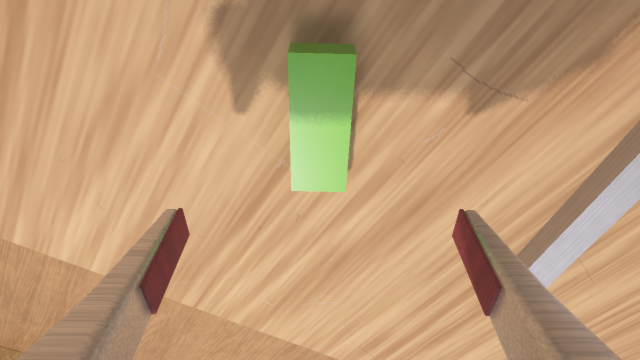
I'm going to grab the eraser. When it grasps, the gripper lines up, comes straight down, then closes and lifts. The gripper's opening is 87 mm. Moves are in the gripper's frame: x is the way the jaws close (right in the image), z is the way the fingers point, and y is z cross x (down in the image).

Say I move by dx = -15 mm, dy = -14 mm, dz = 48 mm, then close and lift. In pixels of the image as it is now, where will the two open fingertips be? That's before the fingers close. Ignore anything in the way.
(177, 116) and (390, 117)

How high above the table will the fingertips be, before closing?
6 mm

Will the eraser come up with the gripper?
Yes
